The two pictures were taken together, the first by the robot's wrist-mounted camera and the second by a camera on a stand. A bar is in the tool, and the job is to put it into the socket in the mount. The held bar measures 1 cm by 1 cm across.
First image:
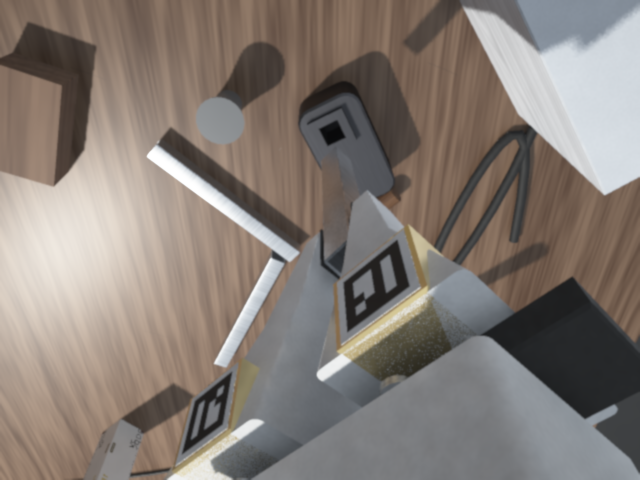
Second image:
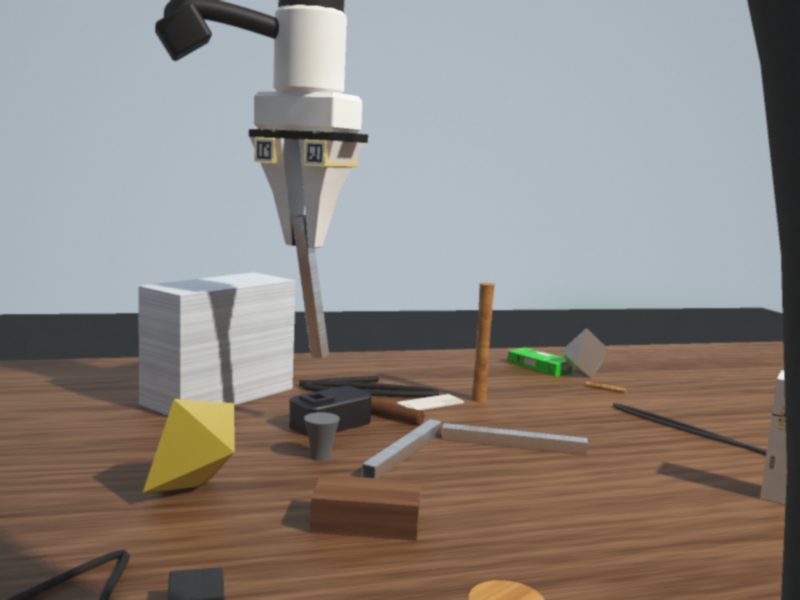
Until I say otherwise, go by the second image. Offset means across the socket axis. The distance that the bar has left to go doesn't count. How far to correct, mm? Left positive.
1.5 mm
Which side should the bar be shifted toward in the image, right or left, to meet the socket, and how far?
Left, 1.5 mm
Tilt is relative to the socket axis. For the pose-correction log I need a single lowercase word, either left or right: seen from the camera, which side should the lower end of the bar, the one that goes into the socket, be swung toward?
left
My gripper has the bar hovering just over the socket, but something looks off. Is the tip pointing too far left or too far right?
Too far right.
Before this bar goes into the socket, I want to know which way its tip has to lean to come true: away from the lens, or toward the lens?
Toward the lens
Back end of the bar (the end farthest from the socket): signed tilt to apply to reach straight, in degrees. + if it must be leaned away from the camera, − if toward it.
2.2°
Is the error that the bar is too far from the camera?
Yes
